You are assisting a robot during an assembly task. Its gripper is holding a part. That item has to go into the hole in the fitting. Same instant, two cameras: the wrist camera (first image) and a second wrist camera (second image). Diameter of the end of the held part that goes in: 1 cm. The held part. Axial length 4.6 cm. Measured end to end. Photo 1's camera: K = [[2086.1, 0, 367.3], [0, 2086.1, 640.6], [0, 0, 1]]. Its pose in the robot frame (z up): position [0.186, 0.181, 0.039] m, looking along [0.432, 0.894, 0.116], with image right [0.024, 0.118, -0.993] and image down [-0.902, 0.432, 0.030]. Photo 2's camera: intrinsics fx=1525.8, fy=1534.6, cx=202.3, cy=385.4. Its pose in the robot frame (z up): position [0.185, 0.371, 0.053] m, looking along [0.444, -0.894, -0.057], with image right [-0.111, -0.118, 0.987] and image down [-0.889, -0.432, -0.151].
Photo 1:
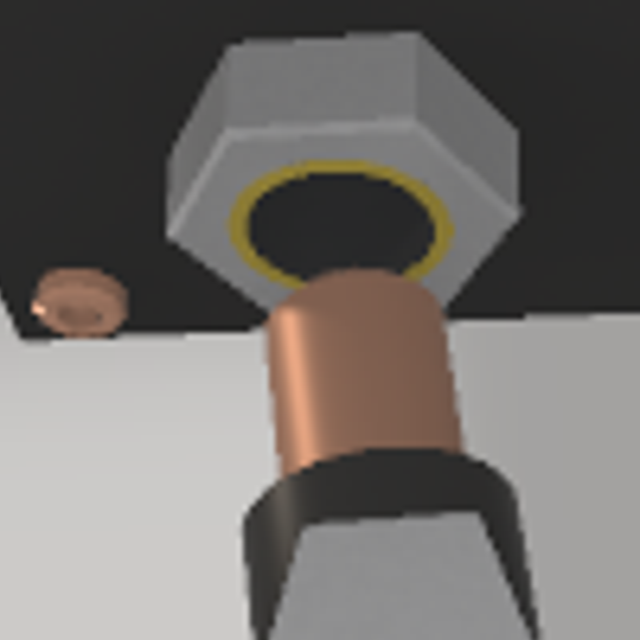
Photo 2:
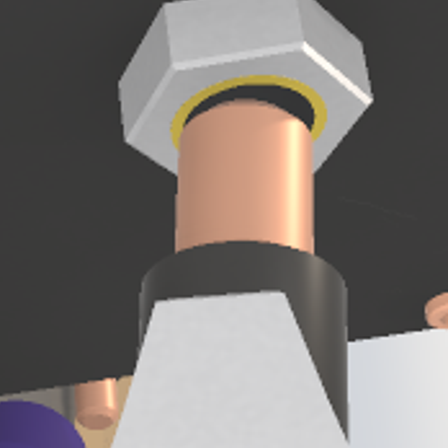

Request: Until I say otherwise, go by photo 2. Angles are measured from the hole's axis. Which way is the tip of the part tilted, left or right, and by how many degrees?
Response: Right, 8 degrees
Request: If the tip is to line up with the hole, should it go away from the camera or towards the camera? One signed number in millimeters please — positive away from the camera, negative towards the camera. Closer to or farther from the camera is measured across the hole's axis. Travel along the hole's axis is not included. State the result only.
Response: 3
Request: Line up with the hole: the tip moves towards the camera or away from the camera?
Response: Away
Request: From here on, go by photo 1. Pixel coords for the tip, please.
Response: [351, 306]
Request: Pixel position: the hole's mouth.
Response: [340, 230]
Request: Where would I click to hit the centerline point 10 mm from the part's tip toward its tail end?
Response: [371, 458]
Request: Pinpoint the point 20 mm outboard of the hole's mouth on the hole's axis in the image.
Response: [328, 555]
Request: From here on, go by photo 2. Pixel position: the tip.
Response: [245, 127]
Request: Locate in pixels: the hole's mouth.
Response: [248, 125]
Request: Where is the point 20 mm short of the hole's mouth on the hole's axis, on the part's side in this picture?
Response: [283, 352]
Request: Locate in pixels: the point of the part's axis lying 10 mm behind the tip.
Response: [244, 243]
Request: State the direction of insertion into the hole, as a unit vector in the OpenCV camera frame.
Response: [-0.11, -0.89, 0.44]
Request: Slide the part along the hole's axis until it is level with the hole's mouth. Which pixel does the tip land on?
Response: [241, 98]
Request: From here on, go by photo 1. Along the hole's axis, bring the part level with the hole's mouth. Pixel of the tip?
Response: [352, 267]
